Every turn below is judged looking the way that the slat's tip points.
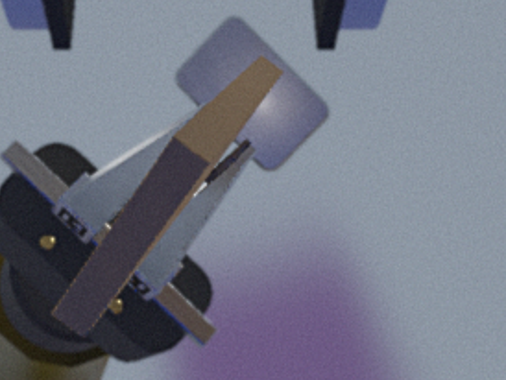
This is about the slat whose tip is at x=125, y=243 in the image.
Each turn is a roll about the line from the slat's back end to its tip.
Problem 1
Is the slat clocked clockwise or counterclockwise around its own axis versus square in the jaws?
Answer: clockwise
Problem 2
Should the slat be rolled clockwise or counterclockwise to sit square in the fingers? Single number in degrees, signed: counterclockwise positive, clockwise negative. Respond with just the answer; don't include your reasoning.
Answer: 8
